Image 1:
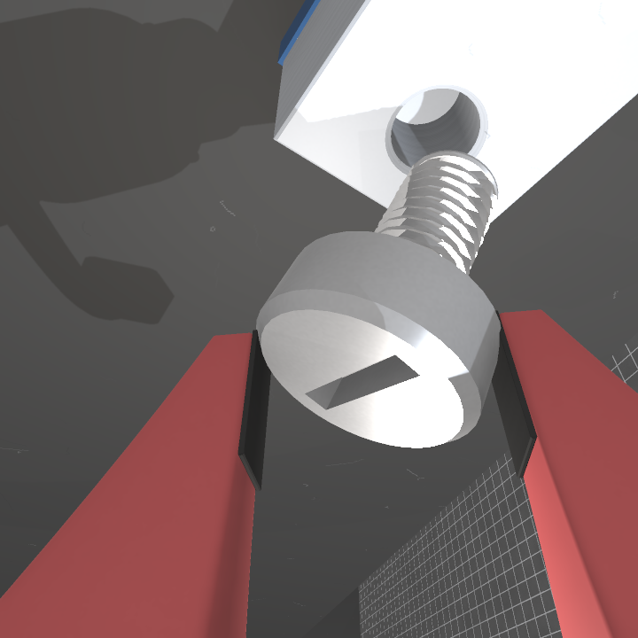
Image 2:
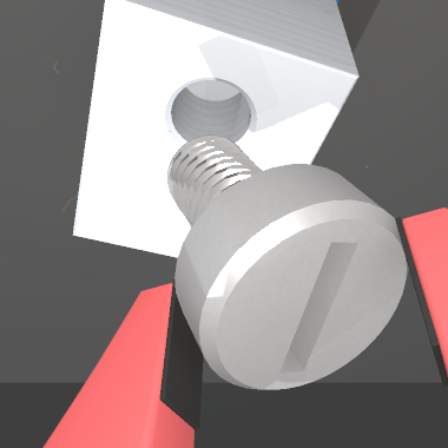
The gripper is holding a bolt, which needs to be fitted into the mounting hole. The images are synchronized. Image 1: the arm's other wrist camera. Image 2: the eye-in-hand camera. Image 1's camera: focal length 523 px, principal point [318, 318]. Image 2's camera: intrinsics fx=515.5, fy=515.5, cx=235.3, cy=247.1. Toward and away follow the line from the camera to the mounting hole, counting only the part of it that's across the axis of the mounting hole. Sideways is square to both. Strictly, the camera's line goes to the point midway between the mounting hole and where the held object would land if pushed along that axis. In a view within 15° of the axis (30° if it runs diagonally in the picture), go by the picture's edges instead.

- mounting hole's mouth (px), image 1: [436, 135]
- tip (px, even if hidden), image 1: [452, 189]
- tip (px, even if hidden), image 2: [205, 172]
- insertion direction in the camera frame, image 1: [0.01, -0.73, 0.68]
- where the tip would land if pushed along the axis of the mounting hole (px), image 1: [436, 136]
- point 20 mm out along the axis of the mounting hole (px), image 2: [207, 166]
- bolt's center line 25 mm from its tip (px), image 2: [247, 224]
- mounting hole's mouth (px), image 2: [210, 119]
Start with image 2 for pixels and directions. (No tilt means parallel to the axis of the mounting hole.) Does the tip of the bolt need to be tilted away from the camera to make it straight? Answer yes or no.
no
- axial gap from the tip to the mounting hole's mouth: 22 mm
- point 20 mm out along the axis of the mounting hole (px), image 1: [449, 181]
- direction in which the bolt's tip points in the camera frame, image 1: [0.43, -0.72, 0.55]
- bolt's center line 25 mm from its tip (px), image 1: [413, 267]
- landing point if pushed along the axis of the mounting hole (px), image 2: [209, 119]
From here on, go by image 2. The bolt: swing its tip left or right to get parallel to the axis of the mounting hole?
right
